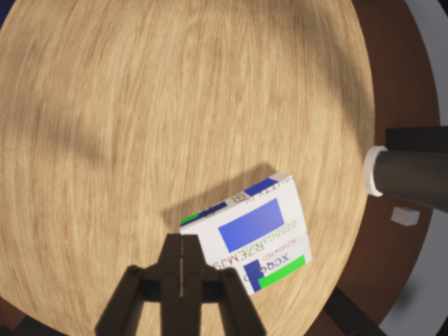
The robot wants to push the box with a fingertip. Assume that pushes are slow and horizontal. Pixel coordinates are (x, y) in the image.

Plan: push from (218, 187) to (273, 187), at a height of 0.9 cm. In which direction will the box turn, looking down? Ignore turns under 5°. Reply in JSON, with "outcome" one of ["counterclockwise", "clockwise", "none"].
{"outcome": "clockwise"}
